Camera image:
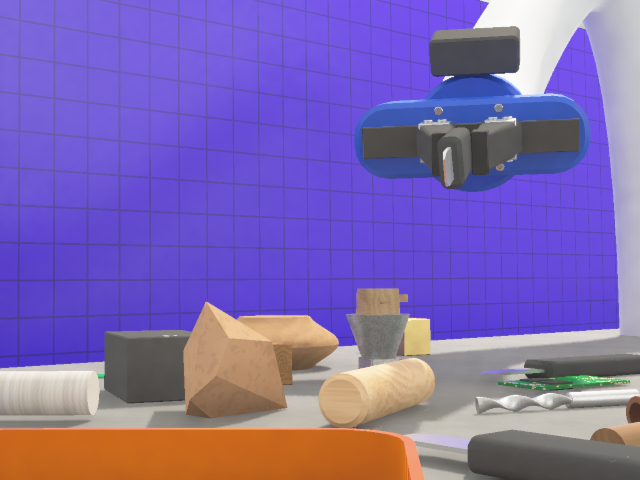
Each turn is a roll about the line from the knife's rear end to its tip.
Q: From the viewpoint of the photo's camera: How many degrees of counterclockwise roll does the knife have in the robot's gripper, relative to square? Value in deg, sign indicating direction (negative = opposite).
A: 3
